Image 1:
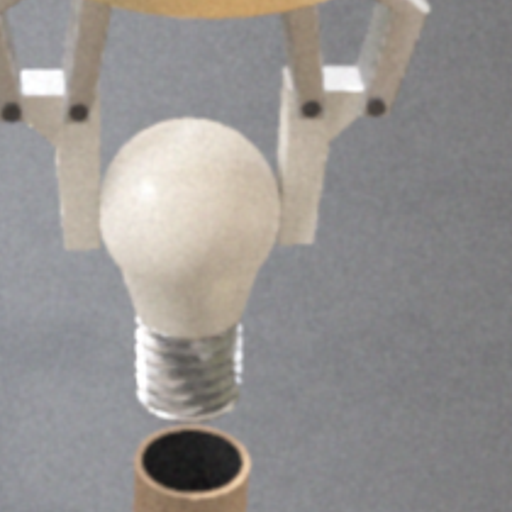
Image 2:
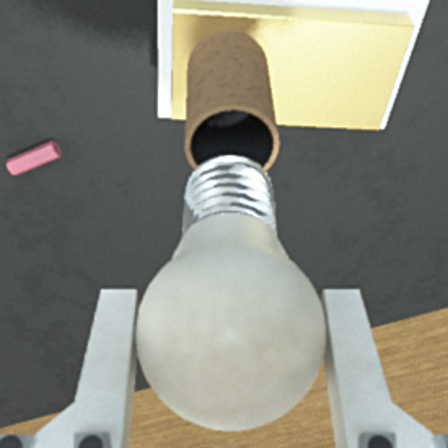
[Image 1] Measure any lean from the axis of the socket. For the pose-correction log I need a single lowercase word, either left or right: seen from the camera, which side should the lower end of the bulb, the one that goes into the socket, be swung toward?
left
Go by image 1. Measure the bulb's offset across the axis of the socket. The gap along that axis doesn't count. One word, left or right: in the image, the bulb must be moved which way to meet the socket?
right
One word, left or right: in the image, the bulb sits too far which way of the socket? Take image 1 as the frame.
left
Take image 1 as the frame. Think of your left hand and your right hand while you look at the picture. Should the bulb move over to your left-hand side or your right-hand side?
It should move over to the right-hand side.
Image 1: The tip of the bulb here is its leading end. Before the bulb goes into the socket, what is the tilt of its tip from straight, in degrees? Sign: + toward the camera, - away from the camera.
+3°
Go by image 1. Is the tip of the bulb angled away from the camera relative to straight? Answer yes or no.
no
